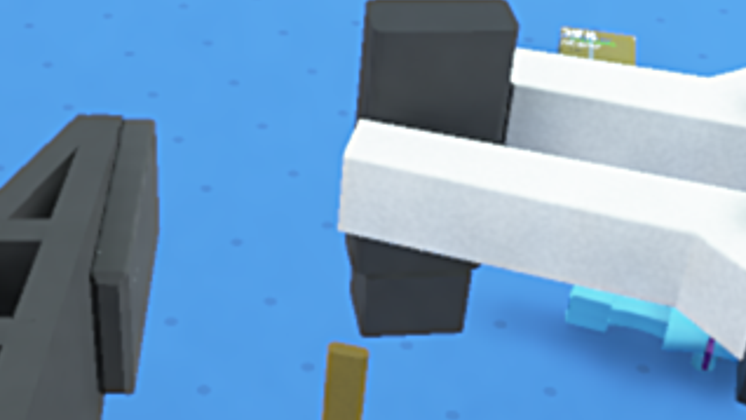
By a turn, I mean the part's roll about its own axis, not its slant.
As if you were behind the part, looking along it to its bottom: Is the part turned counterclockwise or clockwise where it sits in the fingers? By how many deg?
counterclockwise, 22 degrees
